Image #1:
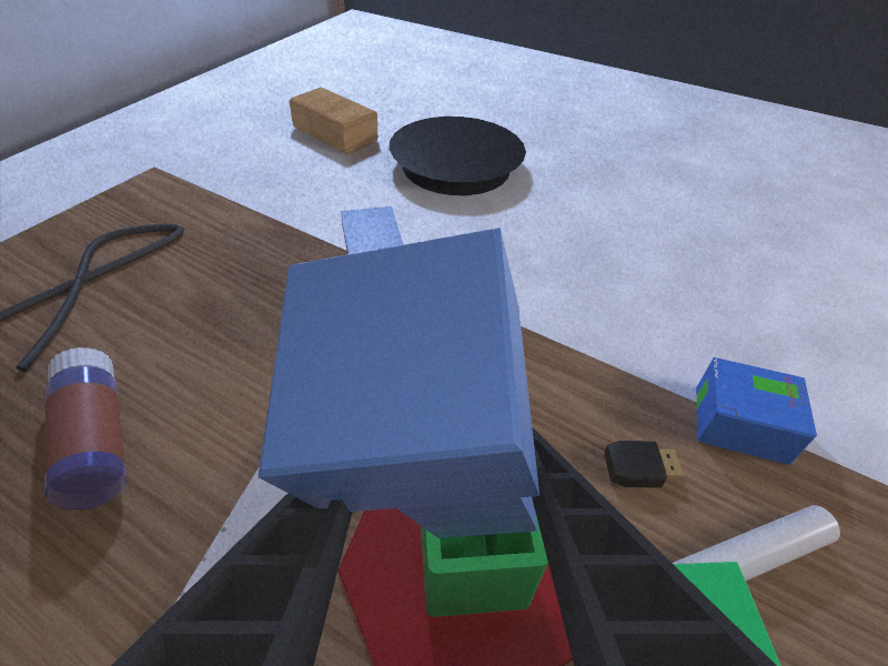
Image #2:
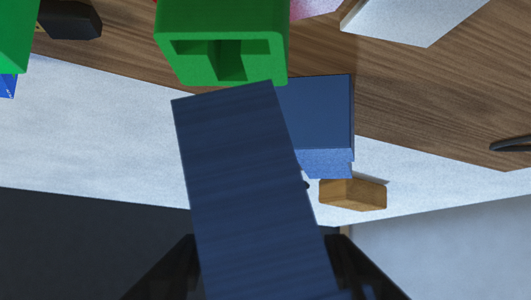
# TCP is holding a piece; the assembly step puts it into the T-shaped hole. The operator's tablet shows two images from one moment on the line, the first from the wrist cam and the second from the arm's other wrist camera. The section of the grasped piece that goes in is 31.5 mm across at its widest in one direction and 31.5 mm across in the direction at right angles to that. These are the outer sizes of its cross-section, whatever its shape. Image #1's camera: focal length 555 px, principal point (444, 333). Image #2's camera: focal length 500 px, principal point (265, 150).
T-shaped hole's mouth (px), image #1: (482, 511)
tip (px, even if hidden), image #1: (484, 484)
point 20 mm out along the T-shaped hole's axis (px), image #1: (487, 482)
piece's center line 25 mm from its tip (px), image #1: (469, 462)
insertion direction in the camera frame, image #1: [-0.04, 0.70, 0.71]
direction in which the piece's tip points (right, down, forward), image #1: [0.24, 0.49, 0.84]
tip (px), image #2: (225, 116)
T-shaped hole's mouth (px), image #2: (226, 62)
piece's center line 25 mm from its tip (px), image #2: (241, 181)
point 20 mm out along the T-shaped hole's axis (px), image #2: (222, 116)
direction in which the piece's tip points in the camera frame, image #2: [-0.24, -0.84, 0.50]
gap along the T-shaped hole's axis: 0.0204 m
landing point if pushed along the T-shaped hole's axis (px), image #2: (229, 61)
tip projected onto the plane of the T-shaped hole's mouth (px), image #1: (478, 513)
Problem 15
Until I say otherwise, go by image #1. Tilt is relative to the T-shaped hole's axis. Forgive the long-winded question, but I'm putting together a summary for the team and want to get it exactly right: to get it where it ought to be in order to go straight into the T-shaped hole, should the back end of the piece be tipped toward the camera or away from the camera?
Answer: Away
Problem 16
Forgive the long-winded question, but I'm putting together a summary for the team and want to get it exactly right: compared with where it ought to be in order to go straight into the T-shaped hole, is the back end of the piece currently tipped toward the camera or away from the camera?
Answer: Toward
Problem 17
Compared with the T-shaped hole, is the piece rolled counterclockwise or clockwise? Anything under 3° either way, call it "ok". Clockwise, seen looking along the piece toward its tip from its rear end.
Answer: clockwise
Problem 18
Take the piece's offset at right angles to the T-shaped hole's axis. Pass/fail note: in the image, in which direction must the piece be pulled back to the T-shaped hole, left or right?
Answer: Right
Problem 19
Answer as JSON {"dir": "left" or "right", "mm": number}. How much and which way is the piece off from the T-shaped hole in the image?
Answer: {"dir": "left", "mm": 0.9}
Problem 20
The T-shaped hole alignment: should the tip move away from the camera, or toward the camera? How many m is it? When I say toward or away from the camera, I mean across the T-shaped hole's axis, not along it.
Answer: away, 0.0012 m
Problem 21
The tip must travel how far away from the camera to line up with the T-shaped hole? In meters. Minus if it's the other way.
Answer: 0.0012
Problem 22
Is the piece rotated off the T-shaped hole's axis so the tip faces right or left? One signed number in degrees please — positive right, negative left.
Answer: 13
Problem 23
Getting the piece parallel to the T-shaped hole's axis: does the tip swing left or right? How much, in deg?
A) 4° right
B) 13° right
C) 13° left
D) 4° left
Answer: C
